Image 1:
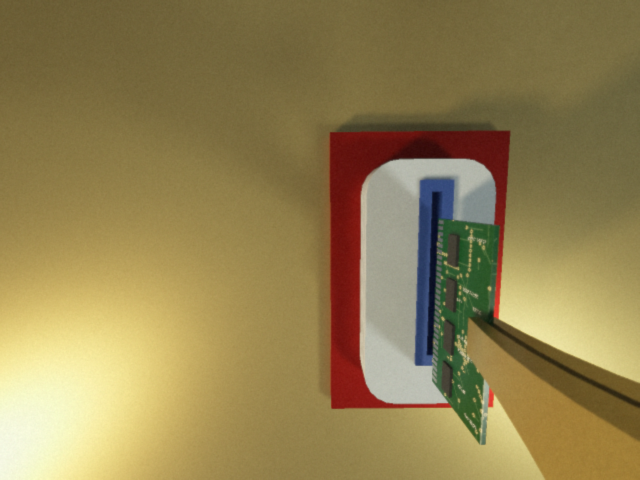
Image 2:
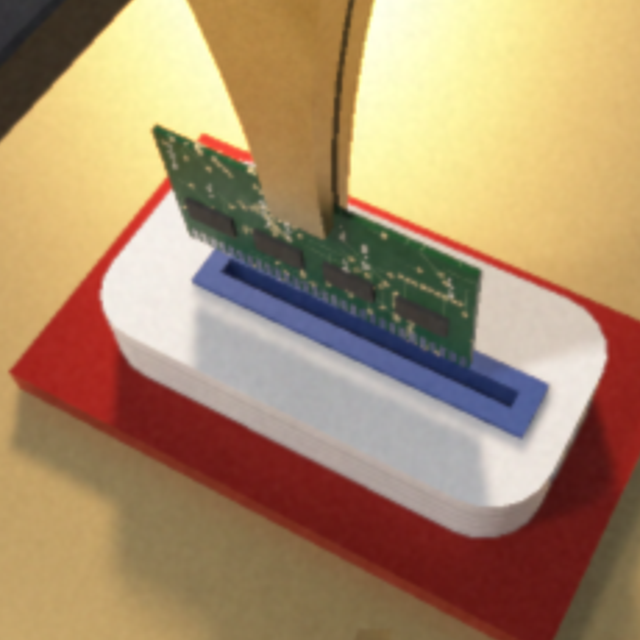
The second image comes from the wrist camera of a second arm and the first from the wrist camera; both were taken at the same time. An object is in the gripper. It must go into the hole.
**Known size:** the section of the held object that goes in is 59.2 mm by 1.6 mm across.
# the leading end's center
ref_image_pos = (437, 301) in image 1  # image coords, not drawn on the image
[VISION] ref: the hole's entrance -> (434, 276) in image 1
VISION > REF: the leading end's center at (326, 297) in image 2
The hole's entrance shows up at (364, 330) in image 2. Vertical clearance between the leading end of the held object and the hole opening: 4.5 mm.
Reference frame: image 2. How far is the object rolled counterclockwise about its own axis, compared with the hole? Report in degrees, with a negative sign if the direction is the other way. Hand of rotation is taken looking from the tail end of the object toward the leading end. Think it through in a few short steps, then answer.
Across its leading end, its midline runs from (195, 235) to (465, 364)
Matched to the hole, that would run from (195, 236) to (466, 362)
So it's rolled about 1° clockwise
Answer: -1
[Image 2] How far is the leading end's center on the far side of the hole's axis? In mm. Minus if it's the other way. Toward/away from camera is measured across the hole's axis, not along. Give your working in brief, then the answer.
Image 2: leading end at (326, 297), hole at (364, 330)
Image 1: leading end at (437, 301), hole at (434, 276)
Let g be the gap along the axis, d the offset away from image 2's camera, and s the offset to the right in image 2
s ≈ -6.8 mm
In image 2 it looks 6.2 mm out along the axis: 0.52 g + 0.85 d + 0.03 s = 6.2
In image 1 it looks 5.8 mm out along the axis: 0.4 g - 0.36 d - 0.85 s = 5.8
Solving: g = 4.4 mm, d = 4.8 mm
Answer: 4.8
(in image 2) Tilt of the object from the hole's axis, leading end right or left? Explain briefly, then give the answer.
Leading end at (326, 297)
20 mm back along its center line: (316, 238)
If it were straight, that would be at (320, 231)
The difference has a component of 3.9 px left
At about 6.03 px/mm, that's 3.9 / 6.03 = 0.6 mm
Its tail end leans asin(0.6 / 20) = 2° that way, so its leading end points right
Answer: right
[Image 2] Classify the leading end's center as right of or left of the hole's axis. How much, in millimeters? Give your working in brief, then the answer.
Leading end at (326, 297), hole at (364, 330)
Gap along the axis ≈ 4.5 mm
Pushed straight in, it lands at (327, 310)
Its miss has a component of 36.4 px left
Scale that way ≈ 5.37 px/mm
Offset = 36.4 / 5.37 = 6.8 mm
Answer: 6.8 mm left
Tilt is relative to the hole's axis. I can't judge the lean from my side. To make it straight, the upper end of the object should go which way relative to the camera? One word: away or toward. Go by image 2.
away
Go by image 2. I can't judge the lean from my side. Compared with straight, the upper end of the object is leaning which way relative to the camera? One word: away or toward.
toward
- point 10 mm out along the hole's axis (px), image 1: (444, 283)
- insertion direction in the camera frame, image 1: [0.00, -0.13, 0.99]
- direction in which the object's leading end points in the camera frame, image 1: [-0.07, -0.12, 0.99]
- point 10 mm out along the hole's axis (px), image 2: (363, 300)
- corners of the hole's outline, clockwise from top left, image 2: (230, 258), (520, 391), (511, 408), (220, 272)
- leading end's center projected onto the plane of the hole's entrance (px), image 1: (432, 298)
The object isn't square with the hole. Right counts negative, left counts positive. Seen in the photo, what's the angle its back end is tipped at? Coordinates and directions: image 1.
-4°
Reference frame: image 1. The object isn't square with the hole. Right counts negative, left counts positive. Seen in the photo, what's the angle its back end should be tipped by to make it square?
4°
